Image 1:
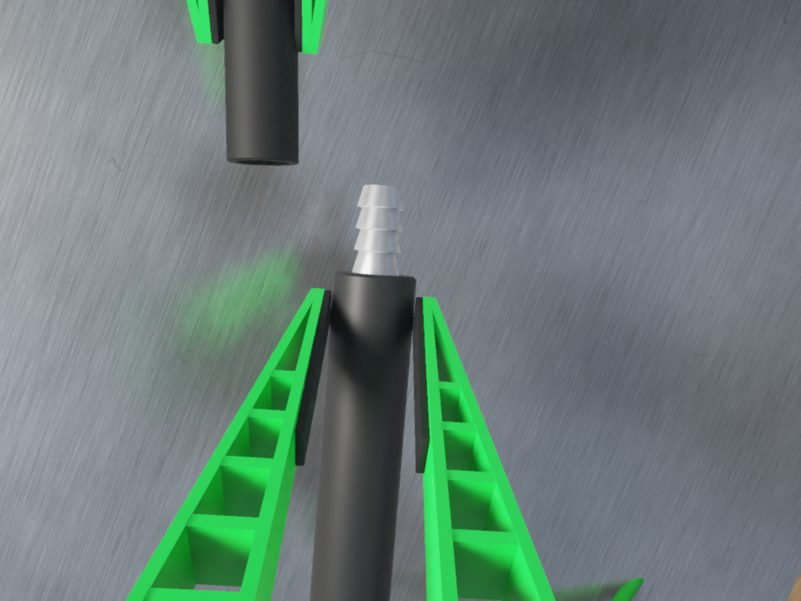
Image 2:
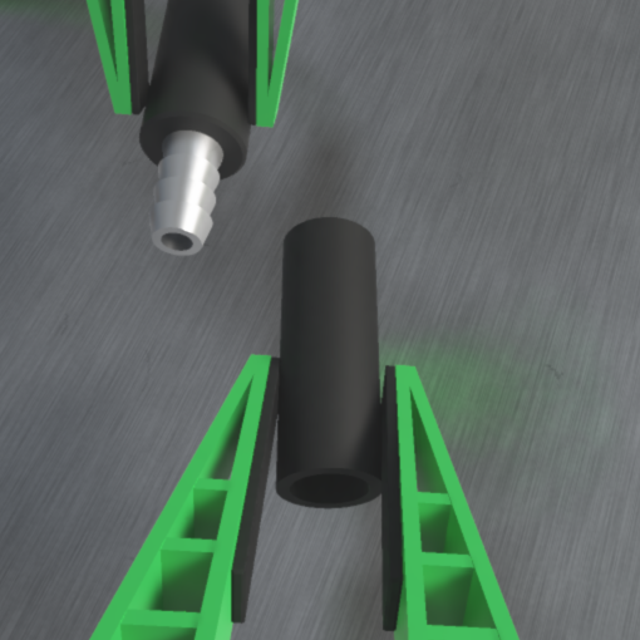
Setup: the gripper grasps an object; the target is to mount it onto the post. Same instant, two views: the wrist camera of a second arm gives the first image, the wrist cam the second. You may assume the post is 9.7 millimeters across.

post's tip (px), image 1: x=382, y=187
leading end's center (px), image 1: x=263, y=162
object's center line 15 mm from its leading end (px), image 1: x=262, y=82
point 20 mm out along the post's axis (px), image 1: x=389, y=88
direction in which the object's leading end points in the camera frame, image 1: [-0.02, 0.99, 0.13]
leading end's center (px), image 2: x=329, y=244
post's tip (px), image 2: x=176, y=241
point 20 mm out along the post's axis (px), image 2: x=156, y=358
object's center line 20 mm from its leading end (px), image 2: x=329, y=361
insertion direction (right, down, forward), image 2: [0.03, -0.89, 0.46]
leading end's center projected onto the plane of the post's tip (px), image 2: x=330, y=233
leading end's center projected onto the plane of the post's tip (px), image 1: x=262, y=173

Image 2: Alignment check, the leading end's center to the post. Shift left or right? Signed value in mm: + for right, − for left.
-22.5

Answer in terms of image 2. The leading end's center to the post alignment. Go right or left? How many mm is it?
22.5 mm left

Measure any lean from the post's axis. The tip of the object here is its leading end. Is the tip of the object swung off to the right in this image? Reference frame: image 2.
No.

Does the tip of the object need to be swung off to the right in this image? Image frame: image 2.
Yes.

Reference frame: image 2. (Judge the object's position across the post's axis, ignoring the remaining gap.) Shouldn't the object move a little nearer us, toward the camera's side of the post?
No

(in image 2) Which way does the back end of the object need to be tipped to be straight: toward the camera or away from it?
The back end needs to be tipped away from the camera.

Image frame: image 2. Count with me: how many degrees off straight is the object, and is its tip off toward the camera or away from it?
4 degrees, away from the camera.

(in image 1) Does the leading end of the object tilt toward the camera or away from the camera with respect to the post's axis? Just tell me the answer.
away

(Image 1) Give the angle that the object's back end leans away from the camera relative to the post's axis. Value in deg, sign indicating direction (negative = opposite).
-3
